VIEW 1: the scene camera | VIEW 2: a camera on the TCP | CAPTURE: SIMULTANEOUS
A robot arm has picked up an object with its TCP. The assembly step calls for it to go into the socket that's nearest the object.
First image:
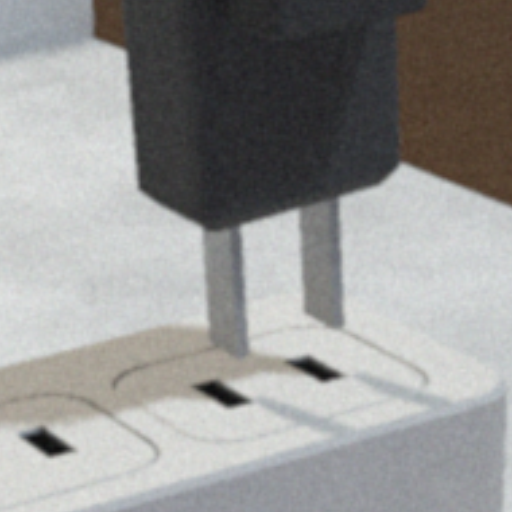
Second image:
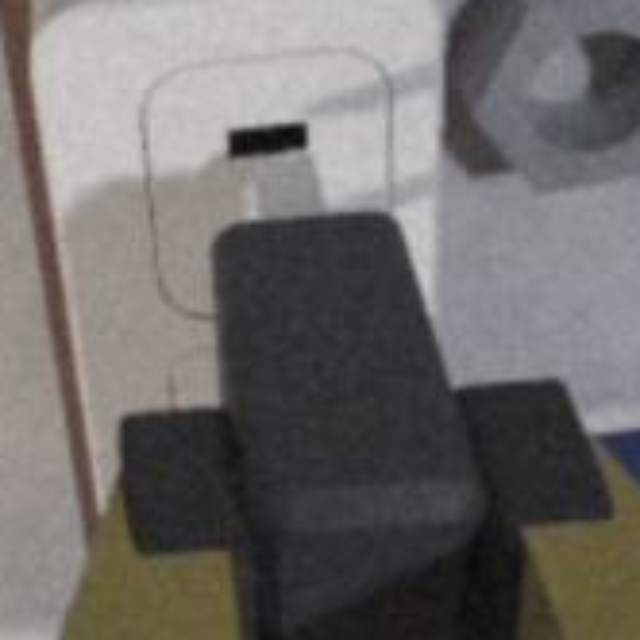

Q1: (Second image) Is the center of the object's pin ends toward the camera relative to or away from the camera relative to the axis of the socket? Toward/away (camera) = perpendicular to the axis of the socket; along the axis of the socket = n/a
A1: toward

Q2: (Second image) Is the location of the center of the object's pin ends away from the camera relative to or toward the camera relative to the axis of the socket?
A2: toward

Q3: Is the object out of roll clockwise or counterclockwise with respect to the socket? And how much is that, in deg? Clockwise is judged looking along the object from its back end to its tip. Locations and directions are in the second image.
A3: clockwise, 1°

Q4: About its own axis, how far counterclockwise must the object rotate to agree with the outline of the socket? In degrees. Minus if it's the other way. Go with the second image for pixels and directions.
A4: 1

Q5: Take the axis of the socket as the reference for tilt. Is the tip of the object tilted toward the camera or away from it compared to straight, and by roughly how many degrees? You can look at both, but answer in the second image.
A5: Toward the camera, 3°

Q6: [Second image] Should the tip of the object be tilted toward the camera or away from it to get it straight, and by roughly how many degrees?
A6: Away from the camera, 3°

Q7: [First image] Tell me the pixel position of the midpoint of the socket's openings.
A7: (269, 381)

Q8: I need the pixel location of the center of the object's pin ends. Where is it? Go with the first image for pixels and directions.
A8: (277, 337)

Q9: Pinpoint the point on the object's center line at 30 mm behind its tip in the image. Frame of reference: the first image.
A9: (262, 81)

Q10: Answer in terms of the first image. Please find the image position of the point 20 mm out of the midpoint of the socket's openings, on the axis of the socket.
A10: (266, 215)

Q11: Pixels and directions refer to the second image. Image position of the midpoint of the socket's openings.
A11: (270, 192)

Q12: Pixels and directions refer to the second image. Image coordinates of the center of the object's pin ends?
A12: (282, 212)

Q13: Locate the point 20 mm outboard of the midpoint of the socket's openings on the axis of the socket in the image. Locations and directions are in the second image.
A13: (293, 300)

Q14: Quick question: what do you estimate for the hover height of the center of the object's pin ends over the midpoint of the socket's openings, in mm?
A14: 5 mm

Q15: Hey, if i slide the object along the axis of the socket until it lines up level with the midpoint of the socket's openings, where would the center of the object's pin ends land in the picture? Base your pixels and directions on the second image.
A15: (276, 185)

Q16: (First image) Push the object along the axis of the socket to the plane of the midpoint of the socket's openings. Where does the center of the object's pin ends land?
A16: (277, 381)

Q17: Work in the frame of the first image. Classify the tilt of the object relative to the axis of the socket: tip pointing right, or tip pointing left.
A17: right

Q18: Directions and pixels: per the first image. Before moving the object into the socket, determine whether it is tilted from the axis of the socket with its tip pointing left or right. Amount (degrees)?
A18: right, 2°
